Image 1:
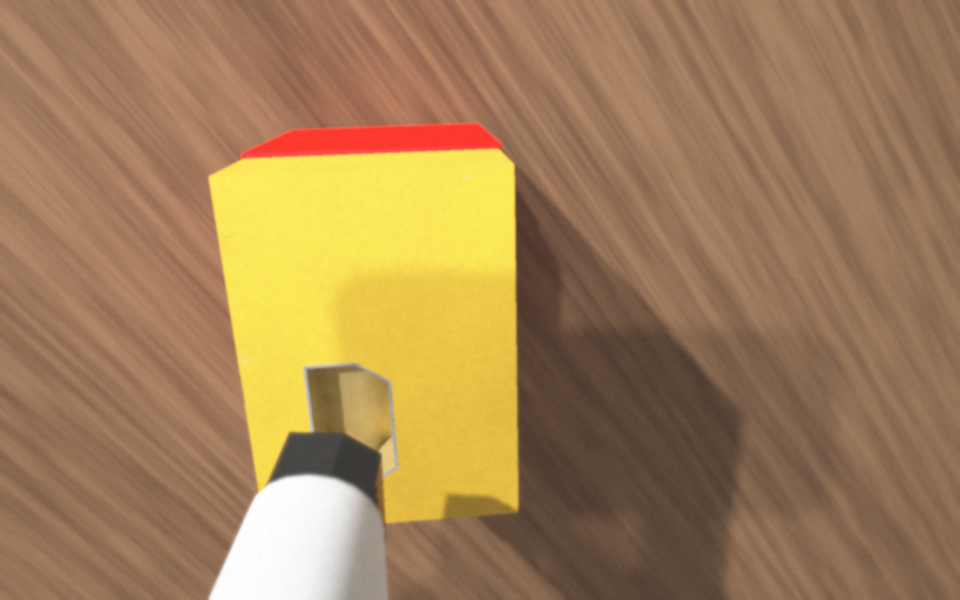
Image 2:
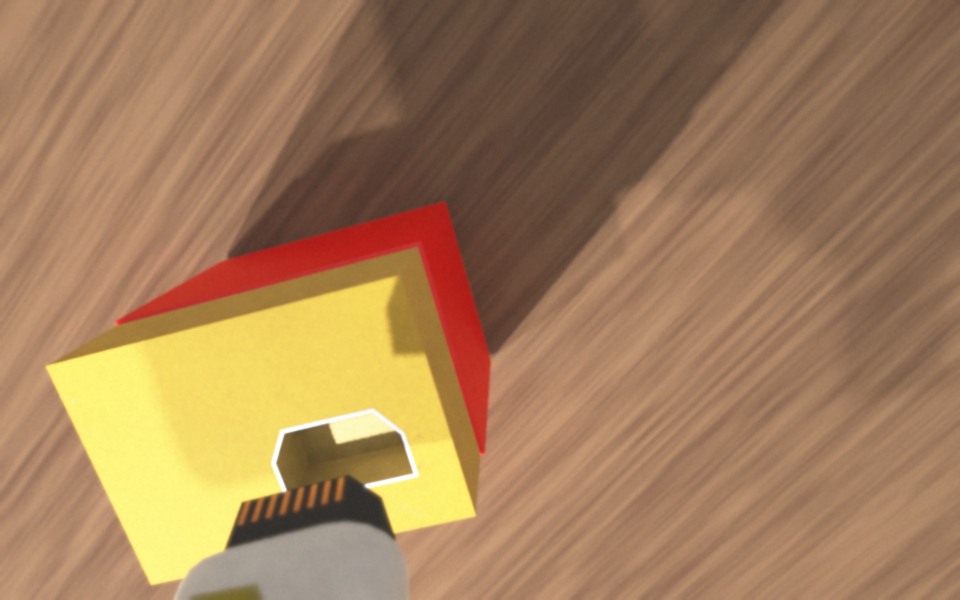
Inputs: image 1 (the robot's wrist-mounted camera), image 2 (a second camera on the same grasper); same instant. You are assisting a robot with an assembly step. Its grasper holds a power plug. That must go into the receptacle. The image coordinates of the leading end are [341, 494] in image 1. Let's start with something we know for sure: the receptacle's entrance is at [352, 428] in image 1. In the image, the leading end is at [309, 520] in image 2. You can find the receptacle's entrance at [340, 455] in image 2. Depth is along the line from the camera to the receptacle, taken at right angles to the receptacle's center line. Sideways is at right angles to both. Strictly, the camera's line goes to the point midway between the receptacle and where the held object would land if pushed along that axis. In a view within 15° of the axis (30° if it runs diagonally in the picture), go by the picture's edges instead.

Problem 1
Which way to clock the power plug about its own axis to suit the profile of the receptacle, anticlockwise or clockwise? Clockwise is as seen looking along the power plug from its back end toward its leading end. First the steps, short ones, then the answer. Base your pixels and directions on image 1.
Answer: Across its leading end, its midline runs from [298, 493] to [384, 495]
Matched to the receptacle, that would run from [298, 495] to [384, 494]
So it's rolled about 2° clockwise
Final answer: Anticlockwise
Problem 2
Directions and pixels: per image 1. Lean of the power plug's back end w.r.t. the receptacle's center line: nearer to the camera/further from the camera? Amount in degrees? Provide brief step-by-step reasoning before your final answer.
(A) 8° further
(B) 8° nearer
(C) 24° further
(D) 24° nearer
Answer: Leading end at [341, 494]
10 mm back along its center line: [318, 576]
If it were straight, that would be at [328, 564]
The difference has a component of 13.5 px further from the camera
At about 9.66 px/mm, that's 13.5 / 9.66 = 1.4 mm
Its back end leans asin(1.4 / 10) = 8° that way, so its leading end points nearer to the camera
Final answer: A
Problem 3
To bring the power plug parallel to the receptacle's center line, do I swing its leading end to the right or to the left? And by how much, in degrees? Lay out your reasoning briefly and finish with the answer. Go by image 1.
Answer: Leading end at [341, 494]
10 mm back along its center line: [318, 576]
If it were straight, that would be at [328, 564]
The difference has a component of 8.2 px to the left
At about 11.9 px/mm, that's 8.2 / 11.9 = 0.7 mm
Its back end leans asin(0.7 / 10) = 4° that way, so its leading end points to the right
Final answer: Left, 4°
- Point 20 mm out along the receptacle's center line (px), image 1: [332, 540]
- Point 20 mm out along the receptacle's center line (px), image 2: [287, 567]
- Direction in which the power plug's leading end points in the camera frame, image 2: [-0.10, -0.35, 0.93]
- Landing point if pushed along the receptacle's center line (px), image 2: [340, 455]
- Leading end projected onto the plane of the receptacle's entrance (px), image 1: [353, 428]
